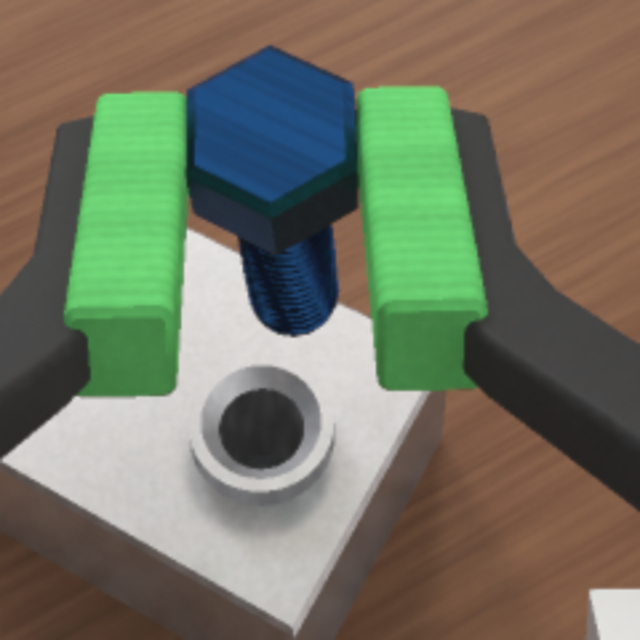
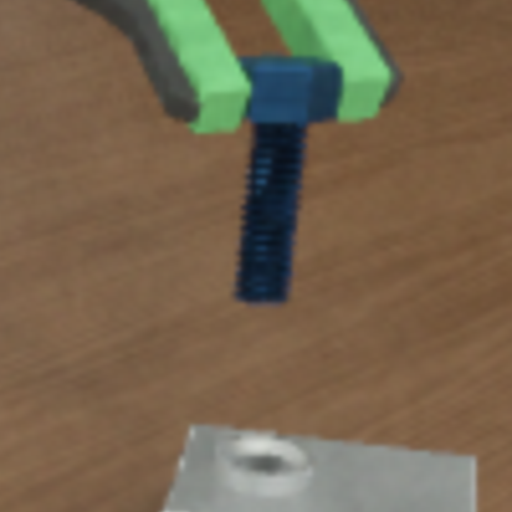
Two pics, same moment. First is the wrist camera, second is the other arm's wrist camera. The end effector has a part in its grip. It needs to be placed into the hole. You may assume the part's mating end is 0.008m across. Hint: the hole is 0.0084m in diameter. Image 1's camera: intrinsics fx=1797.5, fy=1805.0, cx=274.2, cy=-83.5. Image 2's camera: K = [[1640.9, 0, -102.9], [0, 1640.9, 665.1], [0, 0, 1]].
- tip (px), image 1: [294, 295]
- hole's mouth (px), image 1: [261, 420]
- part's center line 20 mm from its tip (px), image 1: [279, 191]
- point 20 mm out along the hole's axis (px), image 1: [253, 319]
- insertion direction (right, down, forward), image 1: [0.03, 0.66, 0.75]
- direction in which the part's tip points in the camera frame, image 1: [0.07, 0.57, 0.82]
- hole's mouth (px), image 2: [264, 454]
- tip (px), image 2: [260, 299]
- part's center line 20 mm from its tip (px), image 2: [277, 148]
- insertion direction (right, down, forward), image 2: [0.00, 0.84, 0.54]
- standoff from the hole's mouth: 24 mm
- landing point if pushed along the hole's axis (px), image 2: [240, 457]
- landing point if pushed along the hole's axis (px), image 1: [299, 418]
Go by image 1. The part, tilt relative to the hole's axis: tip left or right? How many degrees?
2° right
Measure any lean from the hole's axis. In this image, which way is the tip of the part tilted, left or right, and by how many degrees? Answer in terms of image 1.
Right, 2 degrees
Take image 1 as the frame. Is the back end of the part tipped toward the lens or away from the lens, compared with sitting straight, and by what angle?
Toward the lens, 6°
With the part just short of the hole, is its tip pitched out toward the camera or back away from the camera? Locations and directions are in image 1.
Back away from the camera
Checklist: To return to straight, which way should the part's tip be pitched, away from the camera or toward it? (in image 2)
The tip should be pitched 6° away from the camera.
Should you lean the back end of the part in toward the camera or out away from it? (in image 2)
toward
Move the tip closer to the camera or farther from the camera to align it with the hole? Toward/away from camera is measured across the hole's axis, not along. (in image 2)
farther
